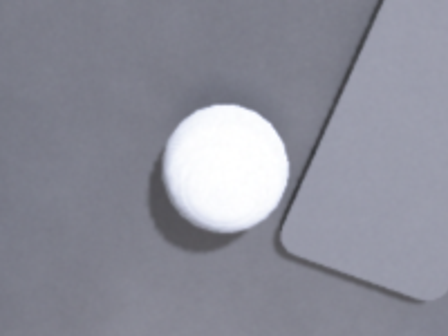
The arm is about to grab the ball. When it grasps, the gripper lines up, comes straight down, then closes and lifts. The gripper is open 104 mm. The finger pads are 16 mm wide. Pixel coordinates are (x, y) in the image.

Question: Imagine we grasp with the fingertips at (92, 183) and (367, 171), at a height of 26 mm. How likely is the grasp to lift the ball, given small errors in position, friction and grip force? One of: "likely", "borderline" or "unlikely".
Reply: likely
